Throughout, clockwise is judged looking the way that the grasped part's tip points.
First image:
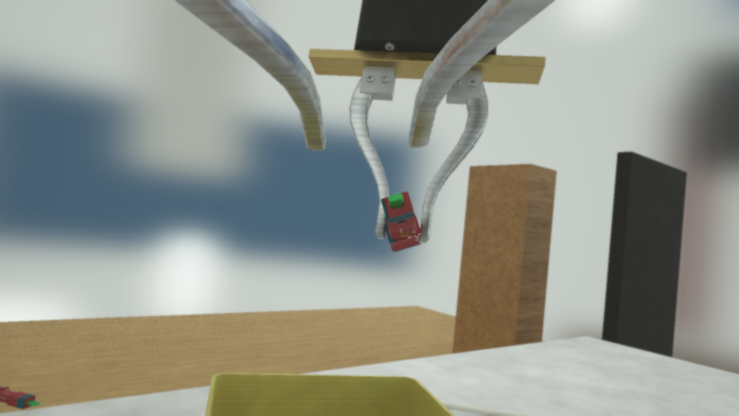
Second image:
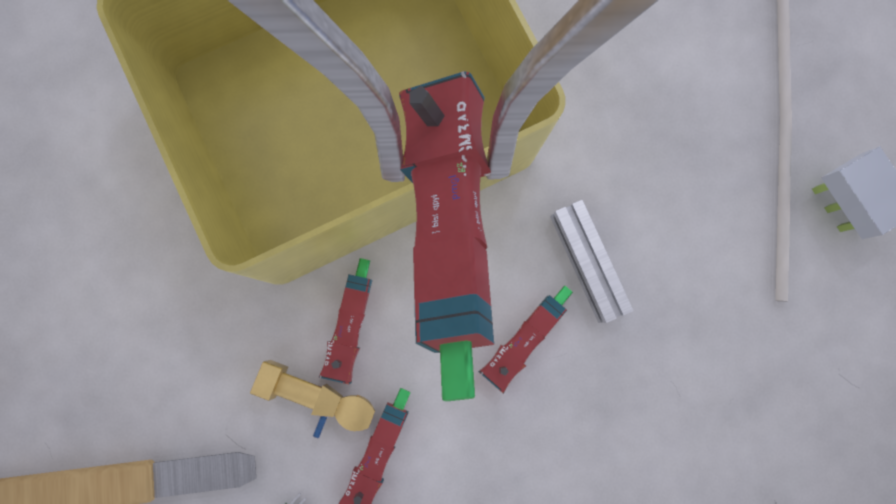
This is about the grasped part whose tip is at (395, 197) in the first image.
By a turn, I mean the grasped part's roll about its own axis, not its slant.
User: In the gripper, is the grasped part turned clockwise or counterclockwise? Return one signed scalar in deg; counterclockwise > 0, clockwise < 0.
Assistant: -23
